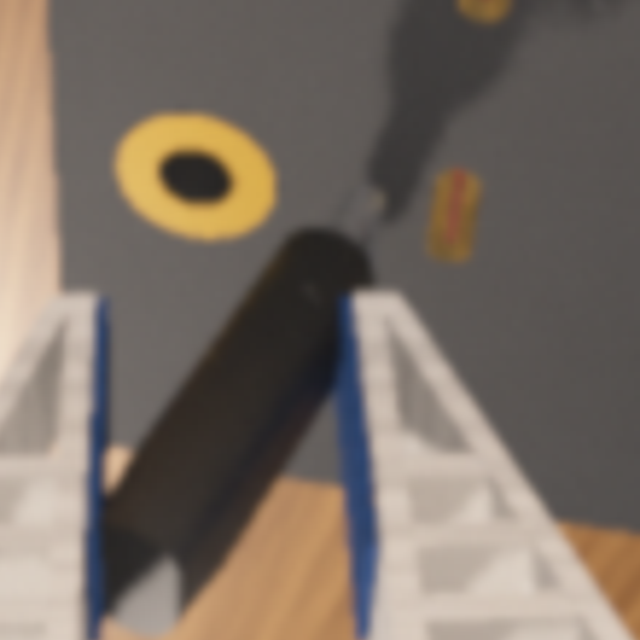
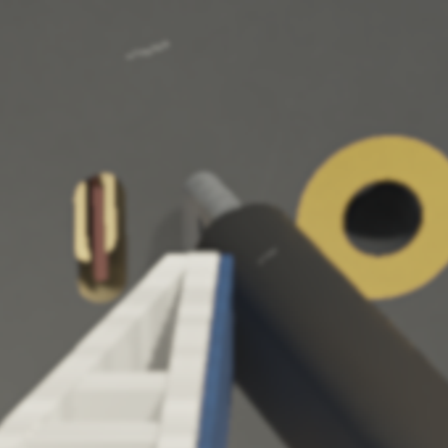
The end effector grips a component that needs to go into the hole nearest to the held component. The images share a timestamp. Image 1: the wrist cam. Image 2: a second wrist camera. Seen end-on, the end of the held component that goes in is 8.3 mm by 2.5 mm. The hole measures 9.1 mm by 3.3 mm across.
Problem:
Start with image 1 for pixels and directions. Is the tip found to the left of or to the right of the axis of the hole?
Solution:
Left
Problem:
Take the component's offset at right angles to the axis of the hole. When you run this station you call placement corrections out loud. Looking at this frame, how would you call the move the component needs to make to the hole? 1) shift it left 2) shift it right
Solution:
2
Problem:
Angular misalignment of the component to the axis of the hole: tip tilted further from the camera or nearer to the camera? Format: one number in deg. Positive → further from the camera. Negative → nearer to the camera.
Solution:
4
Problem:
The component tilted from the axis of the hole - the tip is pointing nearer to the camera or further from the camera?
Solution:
Further
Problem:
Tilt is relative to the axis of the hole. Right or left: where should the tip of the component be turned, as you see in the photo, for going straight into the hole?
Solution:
left
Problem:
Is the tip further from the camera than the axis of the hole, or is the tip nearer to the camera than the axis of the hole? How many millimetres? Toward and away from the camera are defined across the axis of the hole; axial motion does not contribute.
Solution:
Further, 1 mm
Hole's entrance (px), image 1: [453, 217]
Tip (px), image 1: [364, 228]
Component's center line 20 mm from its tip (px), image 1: [250, 403]
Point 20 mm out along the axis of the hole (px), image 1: [417, 426]
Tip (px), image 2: [198, 227]
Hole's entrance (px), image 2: [102, 238]
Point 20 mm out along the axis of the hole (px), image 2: [144, 374]
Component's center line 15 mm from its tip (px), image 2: [294, 335]
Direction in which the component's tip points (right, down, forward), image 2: [-0.46, -0.39, 0.80]
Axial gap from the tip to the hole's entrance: 2 mm
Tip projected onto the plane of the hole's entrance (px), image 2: [195, 218]
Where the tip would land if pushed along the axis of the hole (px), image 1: [368, 214]
